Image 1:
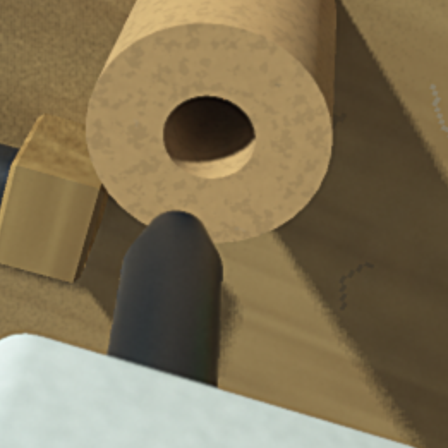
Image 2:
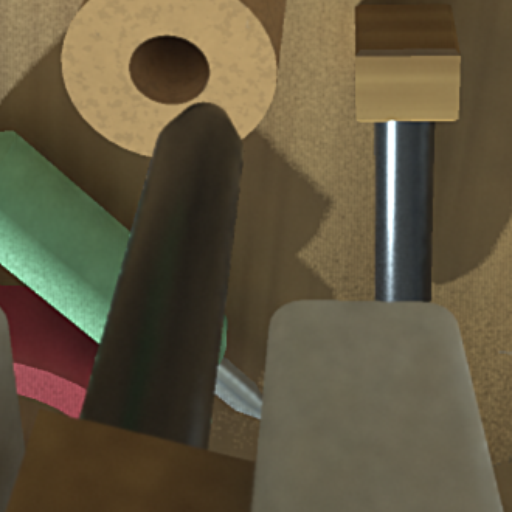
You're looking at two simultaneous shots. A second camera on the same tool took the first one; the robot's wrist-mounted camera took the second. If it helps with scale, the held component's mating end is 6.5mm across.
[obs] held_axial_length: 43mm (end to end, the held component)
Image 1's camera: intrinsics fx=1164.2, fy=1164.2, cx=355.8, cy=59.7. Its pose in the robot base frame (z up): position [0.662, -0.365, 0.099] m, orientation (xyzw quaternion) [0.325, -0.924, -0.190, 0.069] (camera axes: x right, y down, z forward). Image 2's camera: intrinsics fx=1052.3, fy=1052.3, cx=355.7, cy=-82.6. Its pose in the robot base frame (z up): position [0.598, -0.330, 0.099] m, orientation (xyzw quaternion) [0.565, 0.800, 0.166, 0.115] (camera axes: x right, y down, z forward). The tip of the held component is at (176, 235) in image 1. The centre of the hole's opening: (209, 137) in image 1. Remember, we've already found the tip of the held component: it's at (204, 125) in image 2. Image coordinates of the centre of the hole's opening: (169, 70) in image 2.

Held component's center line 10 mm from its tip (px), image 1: (166, 332)
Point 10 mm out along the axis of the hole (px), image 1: (191, 208)
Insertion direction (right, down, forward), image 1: [0.00, -0.40, 0.92]
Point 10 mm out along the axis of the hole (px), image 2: (147, 142)
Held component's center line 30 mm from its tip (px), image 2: (143, 431)
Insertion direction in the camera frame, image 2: [0.00, -0.40, 0.92]
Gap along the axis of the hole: 7.5 mm
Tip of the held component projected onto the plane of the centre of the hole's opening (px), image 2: (216, 73)
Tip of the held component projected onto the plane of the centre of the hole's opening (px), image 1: (190, 180)
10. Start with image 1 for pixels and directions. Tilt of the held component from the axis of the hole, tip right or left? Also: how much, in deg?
Left, 5°
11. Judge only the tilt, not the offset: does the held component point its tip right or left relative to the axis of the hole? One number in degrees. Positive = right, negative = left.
-5
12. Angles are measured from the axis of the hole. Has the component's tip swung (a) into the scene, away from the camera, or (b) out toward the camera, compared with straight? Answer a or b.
b
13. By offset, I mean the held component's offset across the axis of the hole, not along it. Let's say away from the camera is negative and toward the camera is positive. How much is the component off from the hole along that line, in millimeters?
-3.8 mm
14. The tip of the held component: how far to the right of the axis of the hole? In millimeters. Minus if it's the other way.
-0.5
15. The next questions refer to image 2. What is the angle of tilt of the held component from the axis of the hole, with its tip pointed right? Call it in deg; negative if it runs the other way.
0
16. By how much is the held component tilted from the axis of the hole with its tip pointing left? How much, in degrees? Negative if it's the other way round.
0
